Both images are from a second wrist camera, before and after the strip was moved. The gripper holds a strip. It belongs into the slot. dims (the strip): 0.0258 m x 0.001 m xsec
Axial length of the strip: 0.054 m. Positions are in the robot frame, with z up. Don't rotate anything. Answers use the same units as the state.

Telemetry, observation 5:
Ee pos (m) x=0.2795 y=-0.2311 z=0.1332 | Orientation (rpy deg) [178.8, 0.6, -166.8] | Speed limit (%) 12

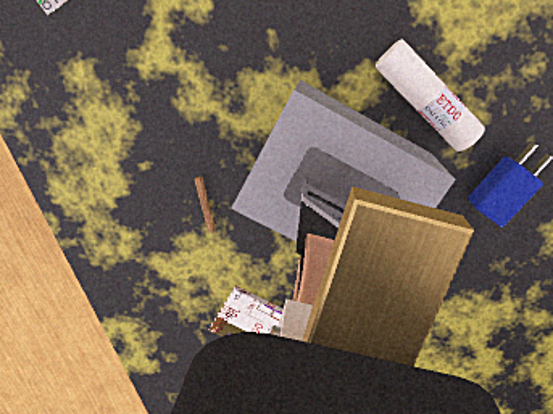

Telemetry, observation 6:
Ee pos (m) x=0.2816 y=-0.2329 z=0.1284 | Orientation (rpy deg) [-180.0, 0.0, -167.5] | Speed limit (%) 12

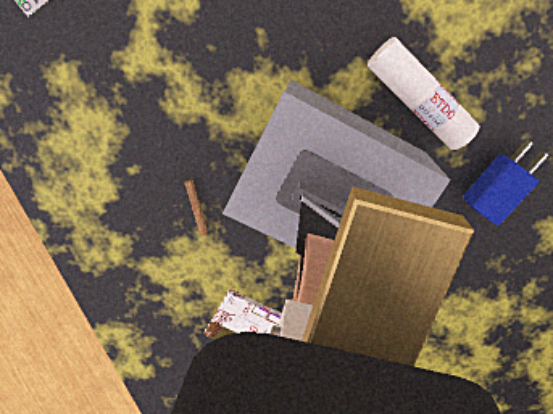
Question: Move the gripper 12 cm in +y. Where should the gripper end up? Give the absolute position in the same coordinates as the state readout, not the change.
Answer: x=0.2816 y=-0.1129 z=0.1284
